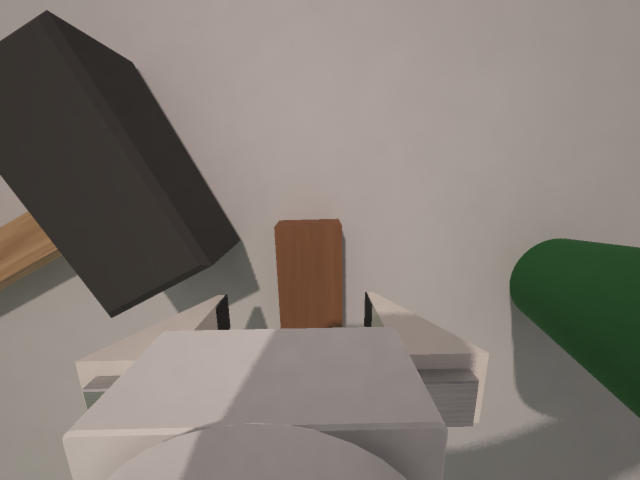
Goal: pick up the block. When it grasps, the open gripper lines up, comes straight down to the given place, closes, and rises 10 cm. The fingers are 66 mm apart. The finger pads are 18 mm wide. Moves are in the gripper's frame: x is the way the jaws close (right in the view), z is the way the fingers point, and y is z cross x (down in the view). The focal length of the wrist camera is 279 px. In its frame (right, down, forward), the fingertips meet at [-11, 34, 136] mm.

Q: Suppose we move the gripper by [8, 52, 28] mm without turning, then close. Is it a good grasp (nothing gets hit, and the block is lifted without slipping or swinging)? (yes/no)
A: no

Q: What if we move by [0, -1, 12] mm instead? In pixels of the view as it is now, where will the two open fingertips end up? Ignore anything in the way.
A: [236, 299] and [360, 296]

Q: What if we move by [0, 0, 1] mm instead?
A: [229, 310] and [364, 307]
